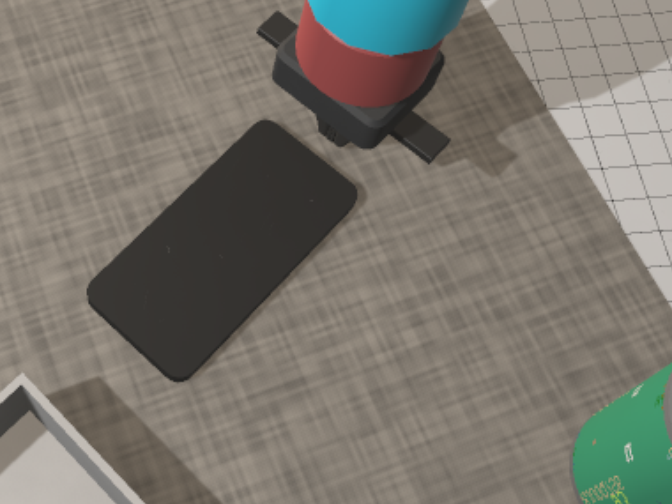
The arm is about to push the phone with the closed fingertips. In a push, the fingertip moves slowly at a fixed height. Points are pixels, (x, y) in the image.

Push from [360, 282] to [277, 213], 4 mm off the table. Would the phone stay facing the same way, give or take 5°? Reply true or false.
false
